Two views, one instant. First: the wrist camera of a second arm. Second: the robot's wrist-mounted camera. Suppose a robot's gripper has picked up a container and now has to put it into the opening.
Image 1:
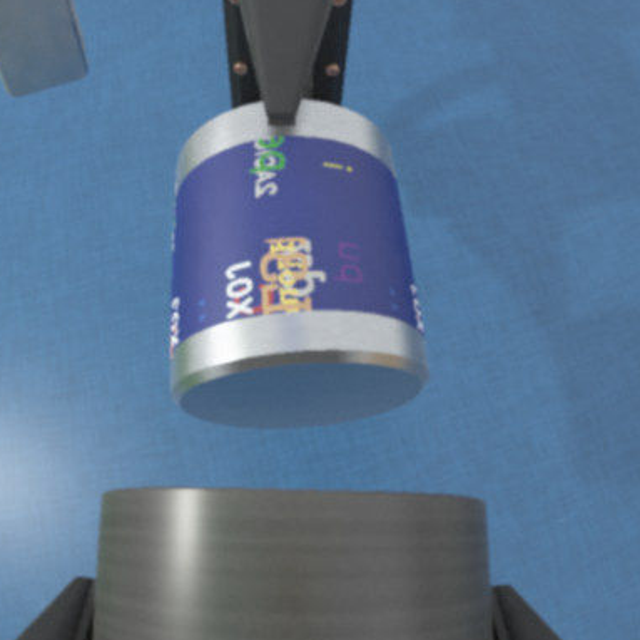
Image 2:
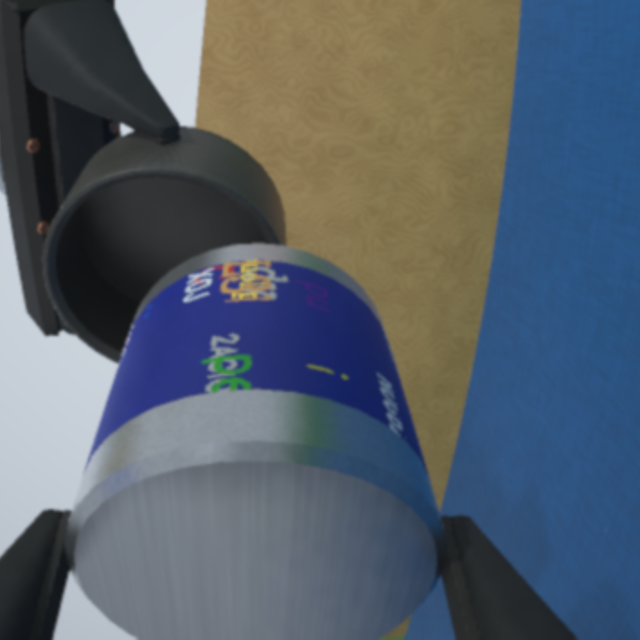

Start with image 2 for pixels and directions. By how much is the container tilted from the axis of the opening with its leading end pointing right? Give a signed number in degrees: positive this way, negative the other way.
0.7

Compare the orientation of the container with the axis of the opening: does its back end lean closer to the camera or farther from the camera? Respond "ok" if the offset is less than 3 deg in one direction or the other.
Closer

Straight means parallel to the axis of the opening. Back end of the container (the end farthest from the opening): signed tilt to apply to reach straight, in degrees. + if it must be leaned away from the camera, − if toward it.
5.4°
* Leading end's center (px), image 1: (301, 401)
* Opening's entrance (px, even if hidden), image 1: (293, 510)
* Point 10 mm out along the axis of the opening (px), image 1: (294, 459)
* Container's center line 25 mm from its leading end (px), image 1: (294, 307)
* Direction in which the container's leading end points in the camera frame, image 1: [0.10, 0.86, -0.50]
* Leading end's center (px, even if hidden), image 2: (258, 355)
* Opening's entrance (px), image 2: (162, 283)
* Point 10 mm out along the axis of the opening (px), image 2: (157, 303)
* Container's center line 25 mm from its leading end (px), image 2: (257, 419)
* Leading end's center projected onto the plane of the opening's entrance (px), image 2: (259, 290)
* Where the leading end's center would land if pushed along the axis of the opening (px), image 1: (300, 520)

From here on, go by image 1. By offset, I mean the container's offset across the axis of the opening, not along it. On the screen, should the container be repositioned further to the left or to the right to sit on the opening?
It should be repositioned further to the left.

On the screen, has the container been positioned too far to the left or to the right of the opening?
It has been positioned too far to the right.
